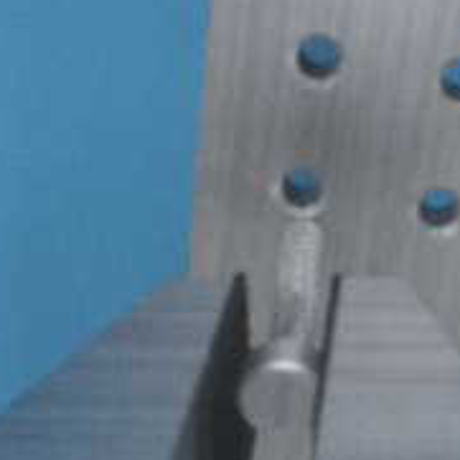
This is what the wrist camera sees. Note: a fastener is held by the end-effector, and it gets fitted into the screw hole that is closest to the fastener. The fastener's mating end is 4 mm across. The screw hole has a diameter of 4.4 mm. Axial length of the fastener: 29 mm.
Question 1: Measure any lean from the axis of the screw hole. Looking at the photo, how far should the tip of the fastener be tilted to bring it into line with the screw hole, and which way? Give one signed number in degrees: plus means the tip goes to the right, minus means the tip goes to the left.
2.1°
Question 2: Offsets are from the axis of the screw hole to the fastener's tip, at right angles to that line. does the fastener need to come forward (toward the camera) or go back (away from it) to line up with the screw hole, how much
forward, 3.8 mm
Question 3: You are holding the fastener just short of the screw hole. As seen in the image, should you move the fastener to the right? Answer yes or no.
No
